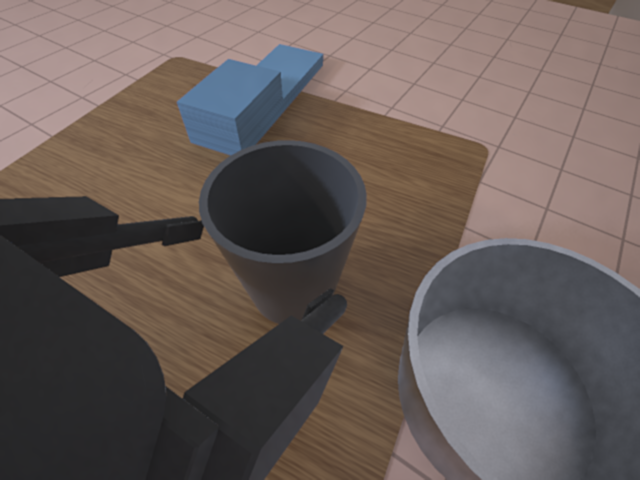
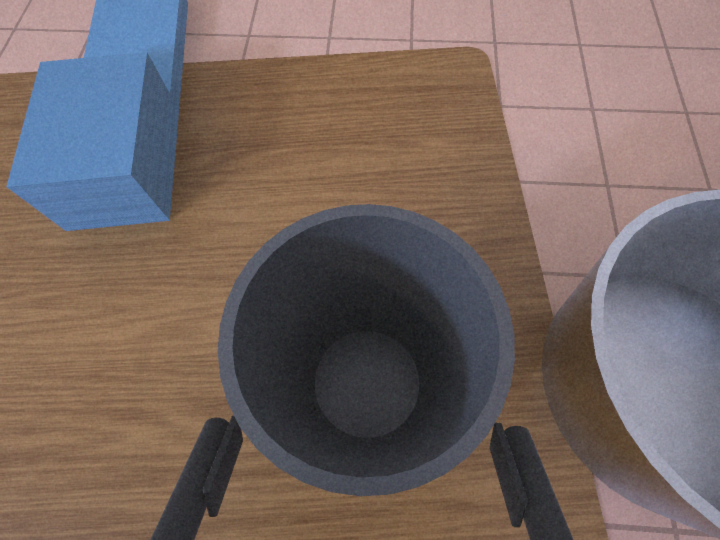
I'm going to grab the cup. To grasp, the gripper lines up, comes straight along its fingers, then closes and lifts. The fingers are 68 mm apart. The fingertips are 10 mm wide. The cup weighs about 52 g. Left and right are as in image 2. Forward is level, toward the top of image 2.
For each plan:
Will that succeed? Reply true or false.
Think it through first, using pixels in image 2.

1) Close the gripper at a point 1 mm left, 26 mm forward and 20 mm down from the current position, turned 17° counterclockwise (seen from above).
Open fingertips: (263, 381) and (455, 327)
Their height above the table: 36 mm
Way in: clear.
The fingers overlap it by 54 mm from their tips.
Width at the pads: 60 mm
Once gripped, the pads press on it about 10° from head-on.
Weight: about 52 g
Center of mass: (366, 365)
The pads can hold that.
Answer: true
